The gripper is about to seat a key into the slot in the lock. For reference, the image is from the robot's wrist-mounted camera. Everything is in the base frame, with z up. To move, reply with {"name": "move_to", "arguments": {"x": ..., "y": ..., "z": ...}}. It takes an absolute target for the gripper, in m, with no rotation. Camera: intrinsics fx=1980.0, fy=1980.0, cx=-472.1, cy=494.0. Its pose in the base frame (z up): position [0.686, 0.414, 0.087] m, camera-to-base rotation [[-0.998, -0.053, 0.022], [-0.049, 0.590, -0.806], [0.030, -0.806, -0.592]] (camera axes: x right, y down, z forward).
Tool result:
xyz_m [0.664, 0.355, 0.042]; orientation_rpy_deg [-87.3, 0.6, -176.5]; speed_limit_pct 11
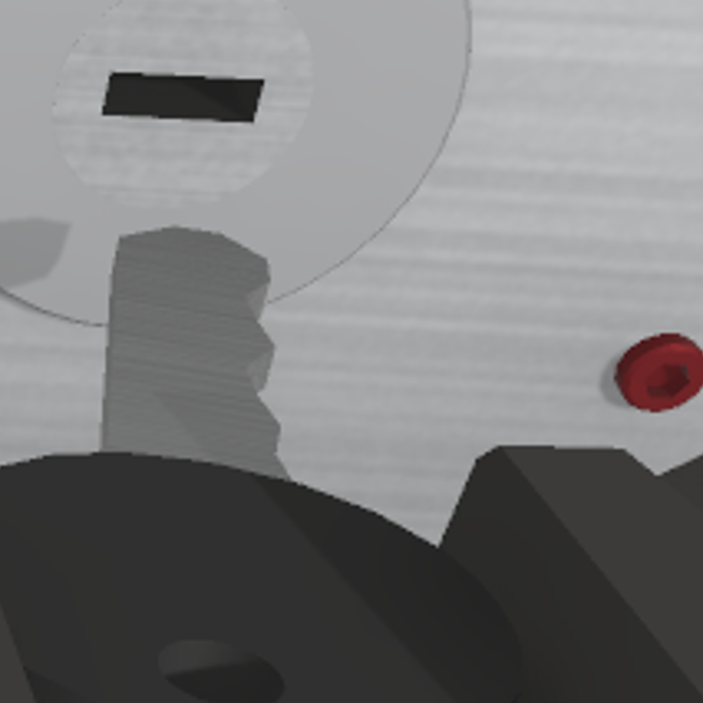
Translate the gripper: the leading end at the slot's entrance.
{"name": "move_to", "arguments": {"x": 0.664, "y": 0.346, "z": 0.046}}

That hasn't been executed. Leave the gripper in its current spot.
{"name": "move_to", "arguments": {"x": 0.664, "y": 0.355, "z": 0.042}}
